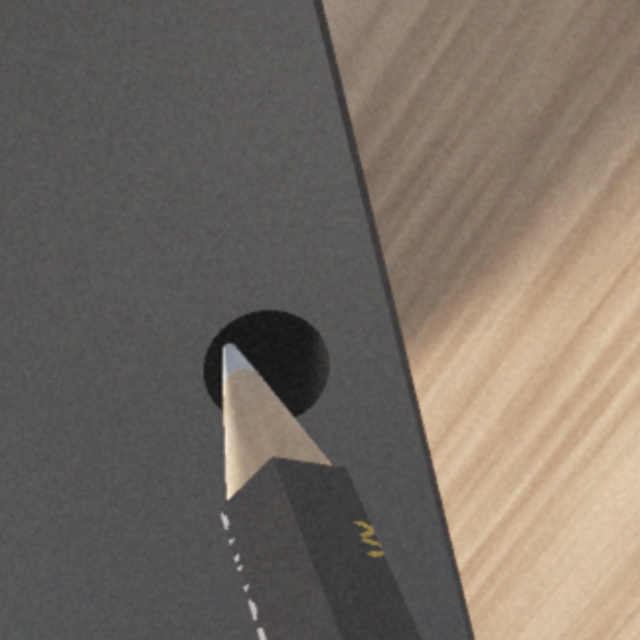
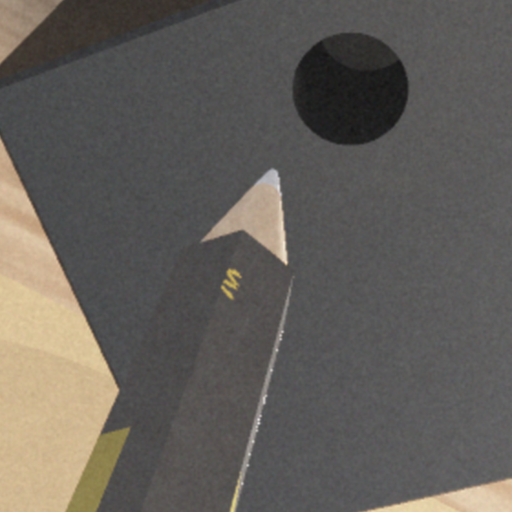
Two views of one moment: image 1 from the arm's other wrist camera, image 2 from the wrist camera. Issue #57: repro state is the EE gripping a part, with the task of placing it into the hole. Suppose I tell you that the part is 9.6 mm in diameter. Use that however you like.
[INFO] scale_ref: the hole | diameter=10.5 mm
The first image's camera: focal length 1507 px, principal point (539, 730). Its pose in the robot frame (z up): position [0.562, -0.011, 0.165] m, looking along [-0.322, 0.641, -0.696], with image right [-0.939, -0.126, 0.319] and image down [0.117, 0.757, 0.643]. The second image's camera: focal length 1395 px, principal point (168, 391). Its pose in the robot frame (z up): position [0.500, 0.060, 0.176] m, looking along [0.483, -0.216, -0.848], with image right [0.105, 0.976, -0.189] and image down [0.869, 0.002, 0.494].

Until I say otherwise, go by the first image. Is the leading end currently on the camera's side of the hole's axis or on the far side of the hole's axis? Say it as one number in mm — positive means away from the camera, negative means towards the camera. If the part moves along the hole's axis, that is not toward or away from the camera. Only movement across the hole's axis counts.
-7.4

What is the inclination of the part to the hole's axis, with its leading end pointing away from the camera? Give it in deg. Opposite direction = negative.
0

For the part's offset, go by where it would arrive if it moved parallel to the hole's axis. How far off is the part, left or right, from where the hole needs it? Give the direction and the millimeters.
2.2 mm left
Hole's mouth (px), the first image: (267, 369)
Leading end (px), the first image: (229, 349)
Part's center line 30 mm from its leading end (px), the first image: (316, 580)
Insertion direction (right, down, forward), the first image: [-0.32, -0.64, 0.70]
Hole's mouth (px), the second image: (350, 90)
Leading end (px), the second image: (272, 174)
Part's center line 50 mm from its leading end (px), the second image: (162, 491)
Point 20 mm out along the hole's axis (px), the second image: (329, 169)
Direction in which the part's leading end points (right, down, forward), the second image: [0.19, -0.49, 0.85]
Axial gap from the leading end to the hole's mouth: 8.5 mm
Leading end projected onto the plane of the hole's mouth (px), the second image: (284, 141)
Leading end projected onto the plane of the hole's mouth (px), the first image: (210, 299)
